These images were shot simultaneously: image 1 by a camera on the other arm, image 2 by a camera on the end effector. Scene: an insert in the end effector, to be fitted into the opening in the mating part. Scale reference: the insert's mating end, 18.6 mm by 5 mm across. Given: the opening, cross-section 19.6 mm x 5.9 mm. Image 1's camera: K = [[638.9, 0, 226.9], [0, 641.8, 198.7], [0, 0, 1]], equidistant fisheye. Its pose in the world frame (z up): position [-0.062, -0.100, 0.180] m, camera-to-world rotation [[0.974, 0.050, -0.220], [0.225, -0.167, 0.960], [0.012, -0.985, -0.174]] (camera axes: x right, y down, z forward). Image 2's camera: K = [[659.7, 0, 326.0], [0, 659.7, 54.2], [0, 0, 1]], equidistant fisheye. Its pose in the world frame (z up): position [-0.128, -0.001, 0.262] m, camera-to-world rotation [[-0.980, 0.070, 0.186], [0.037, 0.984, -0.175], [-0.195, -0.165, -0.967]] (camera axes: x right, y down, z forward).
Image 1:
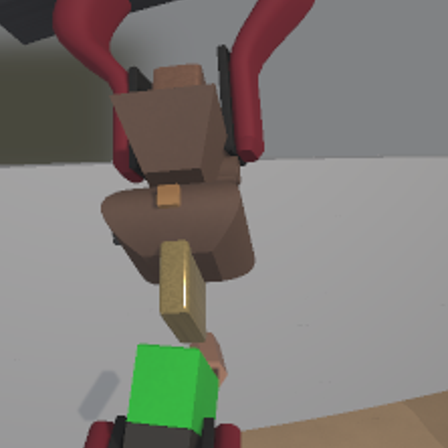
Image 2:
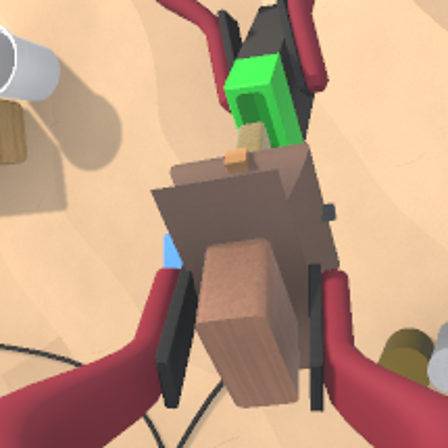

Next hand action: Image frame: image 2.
Tilt the insert's rear end 7 deg left and 3 deg away from the camera, pivoting on its tip. Shift the insert 1.7 mm left and 1.4 mm toward the camera. Then slide it straight in.
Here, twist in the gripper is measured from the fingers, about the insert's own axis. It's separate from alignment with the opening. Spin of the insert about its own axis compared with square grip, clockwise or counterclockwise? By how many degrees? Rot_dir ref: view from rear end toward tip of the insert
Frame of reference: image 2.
counterclockwise, 11 deg
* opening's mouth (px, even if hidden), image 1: (182, 362)
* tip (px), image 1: (184, 329)
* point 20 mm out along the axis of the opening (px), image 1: (196, 249)
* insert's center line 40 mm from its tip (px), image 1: (185, 131)
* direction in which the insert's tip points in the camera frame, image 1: [0.03, 0.88, -0.47]
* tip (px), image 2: (262, 161)
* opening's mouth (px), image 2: (261, 135)
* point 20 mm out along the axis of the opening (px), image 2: (242, 198)
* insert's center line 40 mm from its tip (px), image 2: (252, 320)
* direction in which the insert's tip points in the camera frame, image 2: [-0.04, -0.45, 0.89]
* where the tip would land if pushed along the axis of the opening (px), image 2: (268, 143)
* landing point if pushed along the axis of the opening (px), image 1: (179, 365)
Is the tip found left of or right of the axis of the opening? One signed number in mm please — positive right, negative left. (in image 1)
-0.4
